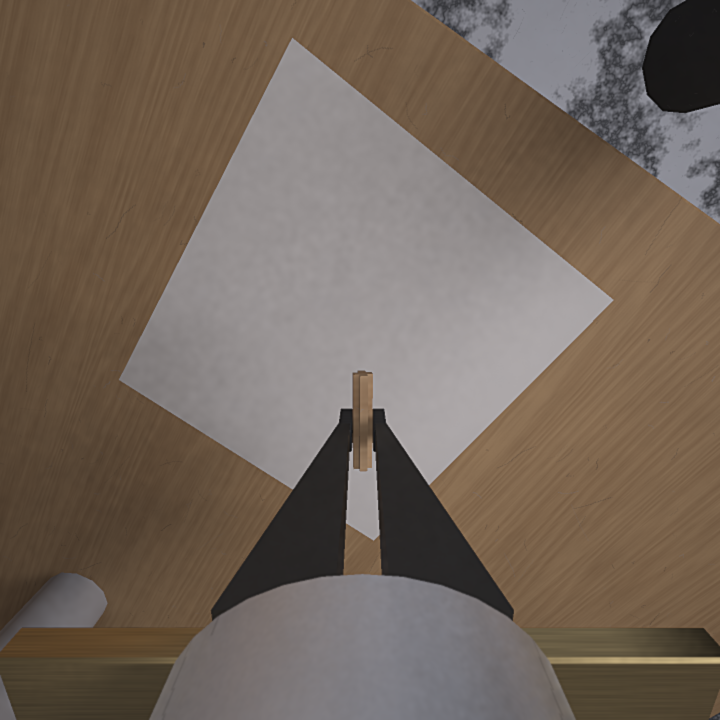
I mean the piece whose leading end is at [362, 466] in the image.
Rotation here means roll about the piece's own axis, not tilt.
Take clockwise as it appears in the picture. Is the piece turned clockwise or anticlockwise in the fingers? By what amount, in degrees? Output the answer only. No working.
anticlockwise, 8.4°
